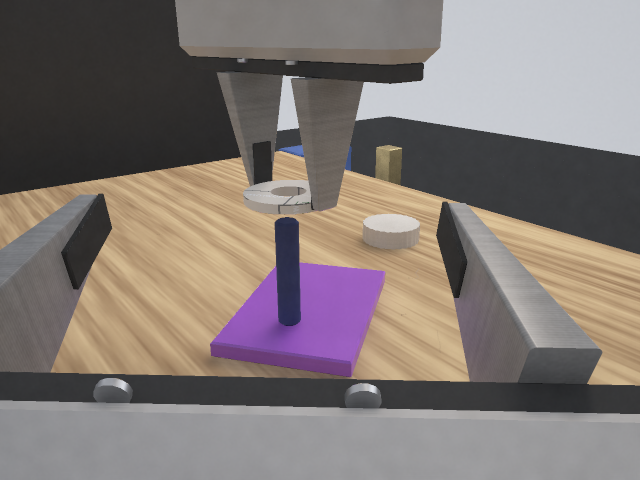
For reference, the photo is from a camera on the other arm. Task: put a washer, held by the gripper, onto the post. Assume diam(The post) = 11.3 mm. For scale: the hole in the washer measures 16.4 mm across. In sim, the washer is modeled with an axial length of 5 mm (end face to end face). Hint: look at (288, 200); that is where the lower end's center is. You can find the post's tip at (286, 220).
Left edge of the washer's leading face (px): (243, 202)
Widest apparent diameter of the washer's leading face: 89 px
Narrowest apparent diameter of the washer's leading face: 26 px
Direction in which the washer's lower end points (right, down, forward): [0.01, 0.93, 0.36]
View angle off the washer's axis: 73°
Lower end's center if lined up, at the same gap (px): (285, 200)
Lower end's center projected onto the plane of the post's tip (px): (289, 220)
